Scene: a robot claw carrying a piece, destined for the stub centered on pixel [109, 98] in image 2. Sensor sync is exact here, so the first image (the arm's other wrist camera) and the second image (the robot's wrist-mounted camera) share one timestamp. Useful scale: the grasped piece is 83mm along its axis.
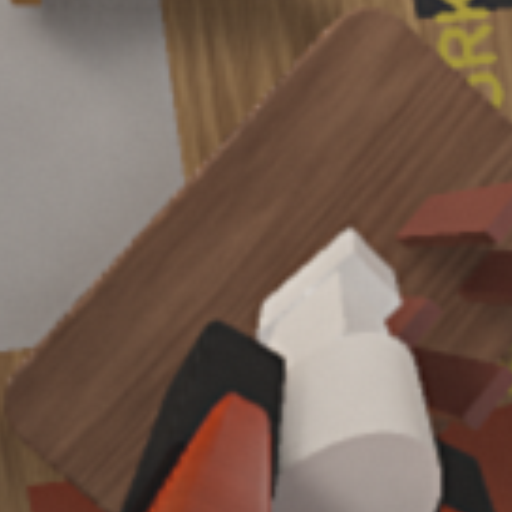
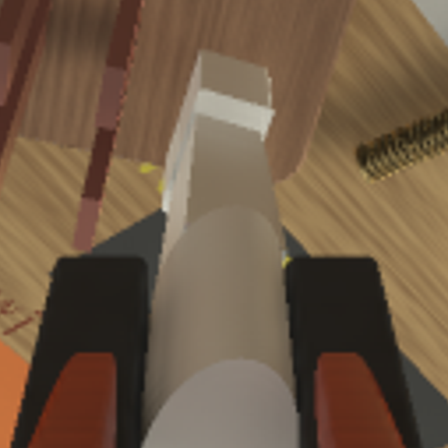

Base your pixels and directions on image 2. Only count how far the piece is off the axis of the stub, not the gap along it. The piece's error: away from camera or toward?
Toward the camera.

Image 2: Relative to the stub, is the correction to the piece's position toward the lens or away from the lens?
Away from the lens

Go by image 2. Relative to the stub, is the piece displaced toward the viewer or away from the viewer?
Toward the viewer

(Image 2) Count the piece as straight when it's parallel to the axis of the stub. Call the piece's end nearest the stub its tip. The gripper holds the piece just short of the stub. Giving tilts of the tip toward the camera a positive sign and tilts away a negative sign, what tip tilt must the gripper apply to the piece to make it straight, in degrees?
+16.9°

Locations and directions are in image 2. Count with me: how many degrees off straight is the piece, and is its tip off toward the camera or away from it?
16.9 degrees, away from the camera.

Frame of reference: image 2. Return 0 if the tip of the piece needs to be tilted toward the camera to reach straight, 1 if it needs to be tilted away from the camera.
0

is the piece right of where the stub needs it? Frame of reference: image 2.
yes

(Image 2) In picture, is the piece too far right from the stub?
Yes

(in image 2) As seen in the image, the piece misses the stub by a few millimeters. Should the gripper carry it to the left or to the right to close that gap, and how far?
To the left, 14 mm

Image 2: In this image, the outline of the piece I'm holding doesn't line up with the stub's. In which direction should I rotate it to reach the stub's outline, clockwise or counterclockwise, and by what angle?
Counterclockwise, 5.0°.

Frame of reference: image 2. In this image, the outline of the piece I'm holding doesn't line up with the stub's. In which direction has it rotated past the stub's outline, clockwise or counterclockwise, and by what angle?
Clockwise, 5.0°.

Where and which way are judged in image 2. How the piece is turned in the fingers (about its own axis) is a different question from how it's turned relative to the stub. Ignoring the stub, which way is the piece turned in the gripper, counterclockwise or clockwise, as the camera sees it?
It's turned clockwise in the gripper.
